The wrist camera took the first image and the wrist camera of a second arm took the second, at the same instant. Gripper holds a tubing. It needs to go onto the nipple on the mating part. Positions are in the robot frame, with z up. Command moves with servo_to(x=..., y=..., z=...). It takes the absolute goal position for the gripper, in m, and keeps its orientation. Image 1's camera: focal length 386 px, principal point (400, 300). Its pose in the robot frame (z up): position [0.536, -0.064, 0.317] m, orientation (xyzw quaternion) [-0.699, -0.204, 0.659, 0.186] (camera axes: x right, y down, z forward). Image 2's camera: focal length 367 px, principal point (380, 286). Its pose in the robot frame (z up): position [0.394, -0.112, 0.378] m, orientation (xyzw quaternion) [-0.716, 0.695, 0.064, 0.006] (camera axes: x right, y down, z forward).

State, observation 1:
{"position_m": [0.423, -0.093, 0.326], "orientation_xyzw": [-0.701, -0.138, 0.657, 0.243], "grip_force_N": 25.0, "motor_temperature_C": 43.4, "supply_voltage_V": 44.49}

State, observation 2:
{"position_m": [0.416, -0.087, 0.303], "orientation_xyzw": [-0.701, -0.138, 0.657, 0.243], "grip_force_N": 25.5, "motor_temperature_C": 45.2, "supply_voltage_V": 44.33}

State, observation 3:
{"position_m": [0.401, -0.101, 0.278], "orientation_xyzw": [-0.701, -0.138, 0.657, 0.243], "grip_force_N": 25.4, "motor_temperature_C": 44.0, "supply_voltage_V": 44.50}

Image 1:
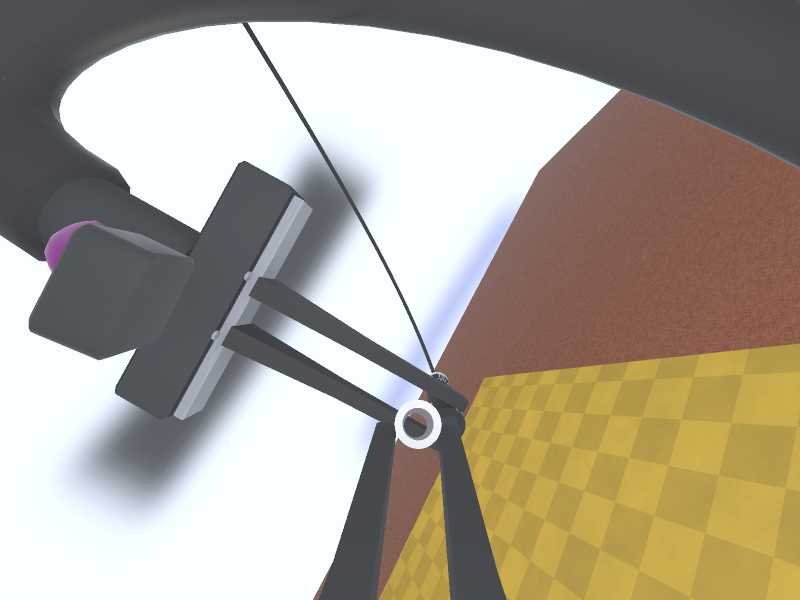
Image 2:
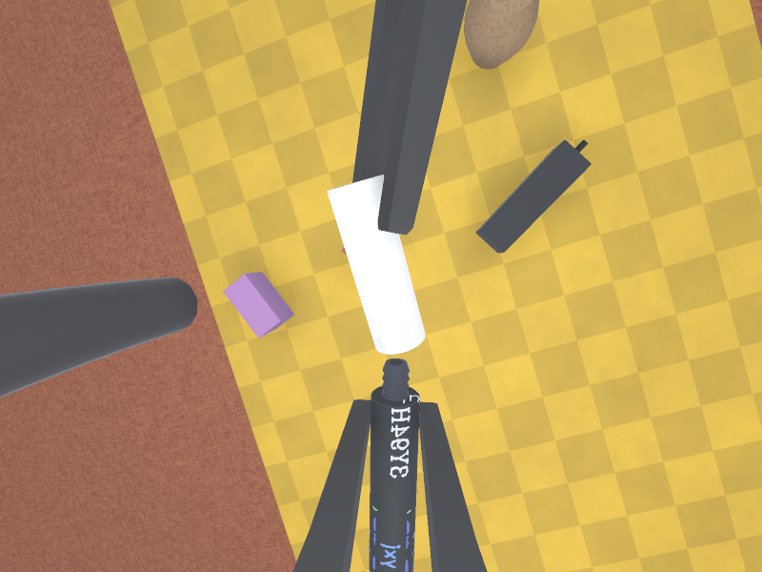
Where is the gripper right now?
[0.401, -0.101, 0.278]
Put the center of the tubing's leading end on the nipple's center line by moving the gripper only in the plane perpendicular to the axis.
servo_to(x=0.403, y=-0.099, z=0.260)
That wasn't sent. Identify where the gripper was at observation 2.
[0.416, -0.087, 0.303]
